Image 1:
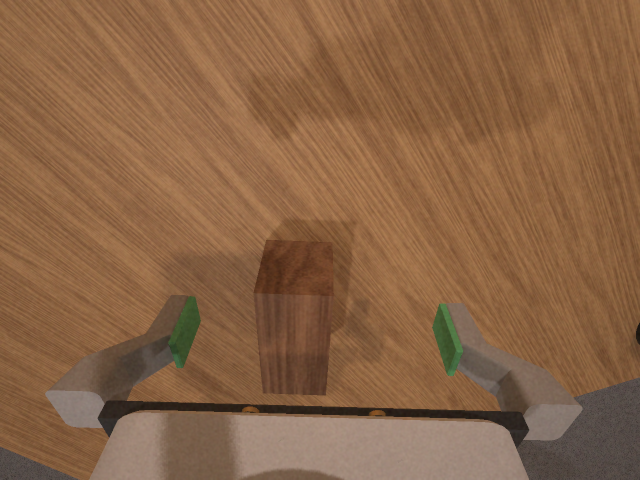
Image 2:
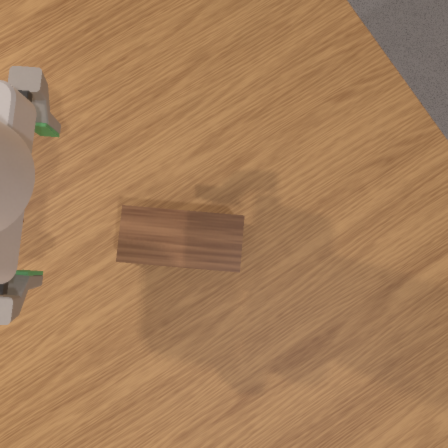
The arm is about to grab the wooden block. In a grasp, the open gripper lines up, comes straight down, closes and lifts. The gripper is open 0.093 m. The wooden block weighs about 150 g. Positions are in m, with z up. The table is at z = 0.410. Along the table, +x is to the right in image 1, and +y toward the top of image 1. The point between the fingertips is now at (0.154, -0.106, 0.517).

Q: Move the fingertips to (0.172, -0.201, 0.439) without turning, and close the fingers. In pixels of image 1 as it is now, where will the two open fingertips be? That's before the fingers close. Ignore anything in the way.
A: (280, 324) and (409, 328)

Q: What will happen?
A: A finger hits the wooden block on the way in.
